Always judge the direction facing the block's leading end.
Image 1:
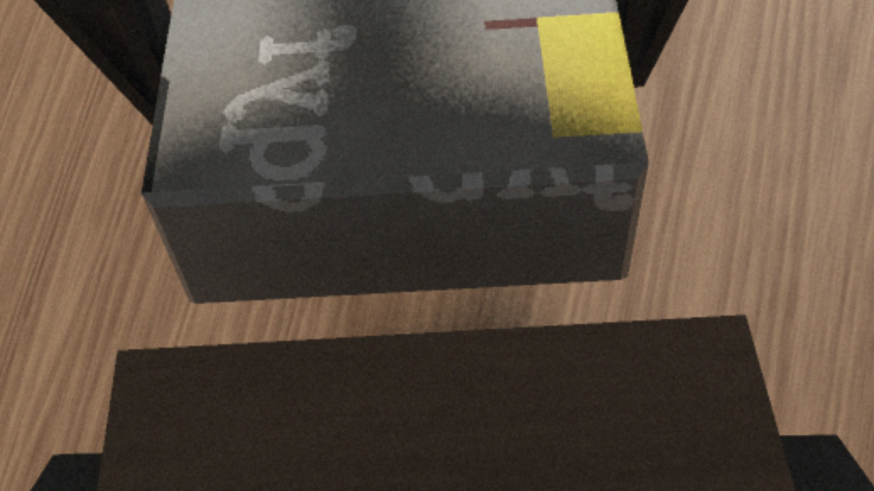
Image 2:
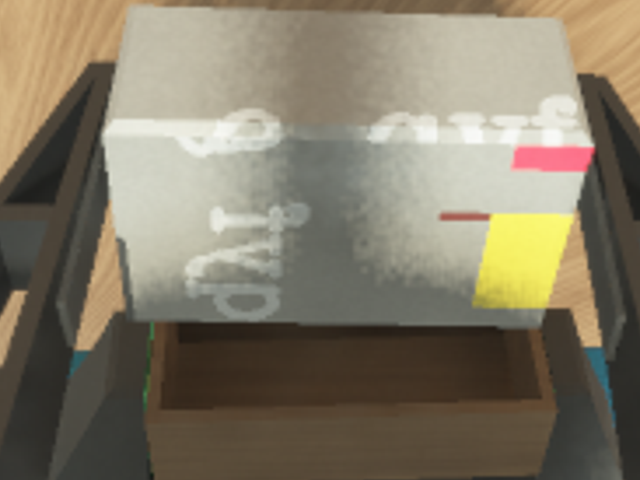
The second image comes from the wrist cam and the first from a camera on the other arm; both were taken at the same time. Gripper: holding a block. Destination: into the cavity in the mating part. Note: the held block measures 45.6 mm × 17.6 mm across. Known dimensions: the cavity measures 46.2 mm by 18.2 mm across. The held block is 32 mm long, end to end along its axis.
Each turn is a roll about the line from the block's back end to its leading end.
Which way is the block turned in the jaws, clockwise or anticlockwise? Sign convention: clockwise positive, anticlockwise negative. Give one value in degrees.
2.0
